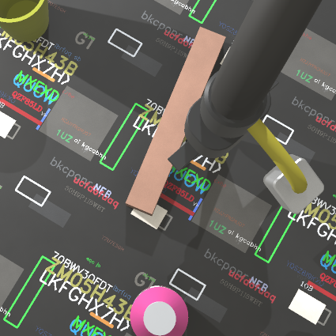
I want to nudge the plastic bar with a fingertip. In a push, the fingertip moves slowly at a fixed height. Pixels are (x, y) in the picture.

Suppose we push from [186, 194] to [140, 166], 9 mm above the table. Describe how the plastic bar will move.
It slides, and turns clockwise by about 20° (seen from above).
